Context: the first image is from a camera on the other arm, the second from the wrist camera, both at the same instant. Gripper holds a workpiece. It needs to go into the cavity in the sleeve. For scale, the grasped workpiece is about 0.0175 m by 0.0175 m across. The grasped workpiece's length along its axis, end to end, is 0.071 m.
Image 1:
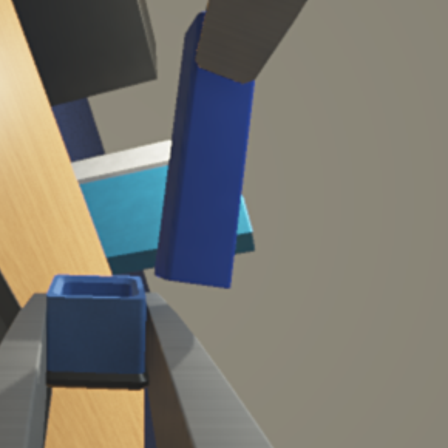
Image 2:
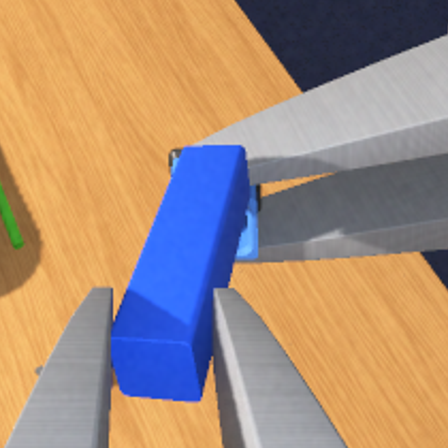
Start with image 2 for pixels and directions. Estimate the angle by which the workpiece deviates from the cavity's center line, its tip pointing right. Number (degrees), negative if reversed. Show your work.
Tip at [217, 171]
50 mm back along its center line: [177, 297]
If it were straight, that would be at [213, 316]
The difference has a component of 36.1 px left
At about 4.48 px/mm, that's 36.1 / 4.48 = 8.1 mm
Its rear end leans asin(8.1 / 50) = 9° that way, so its tip points right
Answer: 9
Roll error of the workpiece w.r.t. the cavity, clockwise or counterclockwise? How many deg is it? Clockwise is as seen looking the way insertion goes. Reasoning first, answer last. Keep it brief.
Across its tip, its midline runs from [186, 171] to [248, 171]
Matched to the cavity, that would run from [186, 169] to [248, 173]
So it's rolled about 5° counterclockwise
Answer: Counterclockwise, 5°
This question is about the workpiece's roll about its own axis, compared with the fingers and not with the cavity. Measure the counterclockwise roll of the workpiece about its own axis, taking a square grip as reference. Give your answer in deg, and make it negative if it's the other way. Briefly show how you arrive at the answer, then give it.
Across its tip, its midline runs from [186, 171] to [248, 171]
Square in the fingers, that would run from [186, 166] to [248, 176]
So it's rolled about 11° counterclockwise
Answer: 11
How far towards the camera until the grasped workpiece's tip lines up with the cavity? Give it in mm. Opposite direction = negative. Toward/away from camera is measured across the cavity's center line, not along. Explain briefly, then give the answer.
Image 2: tip at [217, 171], cavity at [214, 230]
Image 1: tip at [190, 281], cavity at [96, 285]
Let g be the gap along the axis, d the offset away from image 2's camera, and s the offset to the right in image 2
s ≈ 0.3 mm
In image 2 it looks -16.3 mm out along the axis: 0.71 g + 0.7 d = -16.3
In image 1 it looks 25.4 mm across the axis (right is positive): -1.0 d - 0.09 s = 25.4
Solving: g = 2.1 mm, d = -25.4 mm
Answer: -25.4
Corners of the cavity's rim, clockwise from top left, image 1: [64, 276], [130, 278], [134, 295], [58, 293]
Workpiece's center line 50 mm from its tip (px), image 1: [212, 102]
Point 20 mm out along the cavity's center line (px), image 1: [97, 214]
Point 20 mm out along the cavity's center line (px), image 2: [212, 281]
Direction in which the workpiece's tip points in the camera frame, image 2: [0.25, -0.56, 0.79]
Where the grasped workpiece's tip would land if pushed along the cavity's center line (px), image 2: [217, 166]
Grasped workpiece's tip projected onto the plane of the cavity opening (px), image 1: [189, 290]
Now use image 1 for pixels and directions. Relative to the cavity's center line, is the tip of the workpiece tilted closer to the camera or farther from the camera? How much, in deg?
Closer, 9°
